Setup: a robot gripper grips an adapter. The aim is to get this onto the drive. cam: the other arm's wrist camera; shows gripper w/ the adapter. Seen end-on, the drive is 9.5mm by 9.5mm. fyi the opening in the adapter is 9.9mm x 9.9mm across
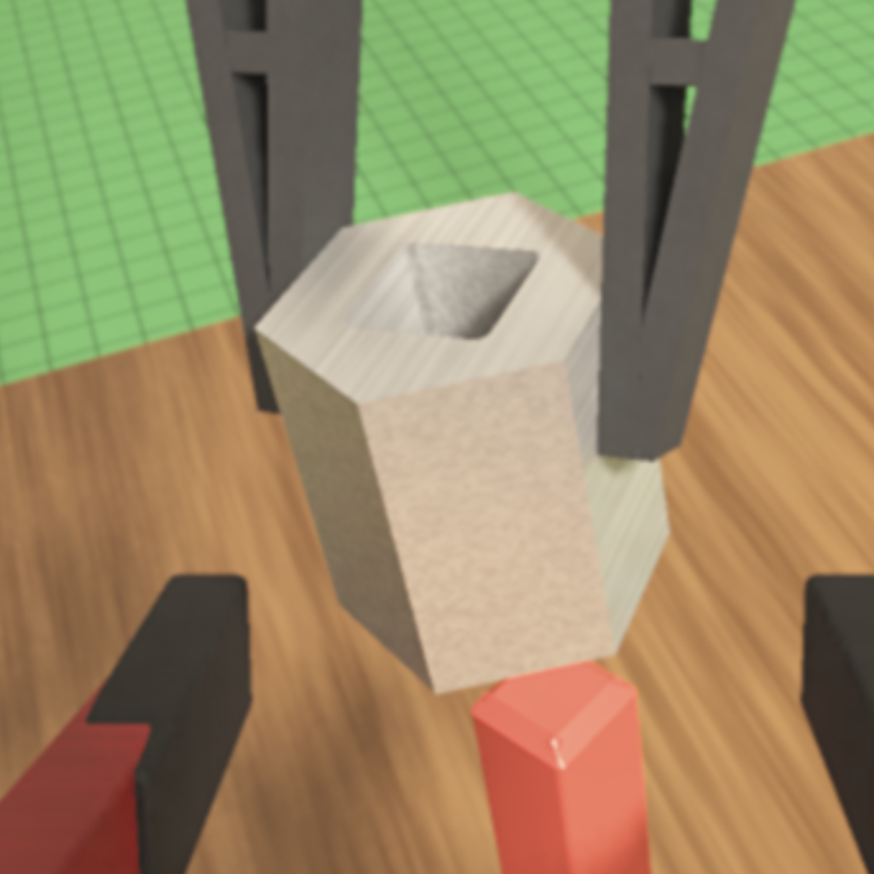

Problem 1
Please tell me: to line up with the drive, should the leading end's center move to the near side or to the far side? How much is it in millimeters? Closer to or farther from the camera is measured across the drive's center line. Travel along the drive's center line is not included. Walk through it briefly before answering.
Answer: Leading end at (505,571), drive at (551,687)
Gap along the axis ≈ 15.0 mm
Pushed straight on, it lands at (526,710)
Its miss has a component of 19.0 px to the near side
Scale that way ≈ 10.33 px/mm
Offset = 19.0 / 10.33 = 1.8 mm
=> Far side, 1.8 mm

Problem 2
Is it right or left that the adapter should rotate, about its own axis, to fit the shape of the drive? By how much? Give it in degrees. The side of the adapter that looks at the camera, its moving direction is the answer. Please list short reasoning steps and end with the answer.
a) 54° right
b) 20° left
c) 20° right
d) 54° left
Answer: Across its leading end, its midline runs from (376,550) to (643,594)
Matched to the drive, that would run from (404,520) to (618,629)
So it's rolled about 20° right
=> b

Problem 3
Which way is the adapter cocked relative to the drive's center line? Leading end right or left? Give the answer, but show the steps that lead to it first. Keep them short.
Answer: Leading end at (505,571)
20 mm back along its center line: (454,339)
If it were straight, that would be at (471,347)
The difference has a component of 15.5 px left
At about 15.88 px/mm, that's 15.5 / 15.88 = 1.0 mm
Its top leans asin(1.0 / 20) = 3° that way, so its leading end points right
=> Right

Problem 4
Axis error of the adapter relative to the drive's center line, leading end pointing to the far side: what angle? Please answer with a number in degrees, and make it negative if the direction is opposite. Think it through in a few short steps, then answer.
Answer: If it were straight, the adapter would be seen about 45° from end-on
It's seen about 48° from end-on
Its top leans 48 - 45 = 3° to the far side, so its leading end points to the near side
=> -3

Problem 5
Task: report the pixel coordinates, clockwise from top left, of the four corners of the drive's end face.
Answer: (480,696), (546,633), (623,679), (557,746)

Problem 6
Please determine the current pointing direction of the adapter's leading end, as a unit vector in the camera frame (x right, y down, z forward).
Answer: [0.15, 0.83, 0.54]

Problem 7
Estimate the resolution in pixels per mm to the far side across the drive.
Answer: 10.2

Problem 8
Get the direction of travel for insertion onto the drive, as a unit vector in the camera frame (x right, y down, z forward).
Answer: [0.10, 0.80, 0.59]
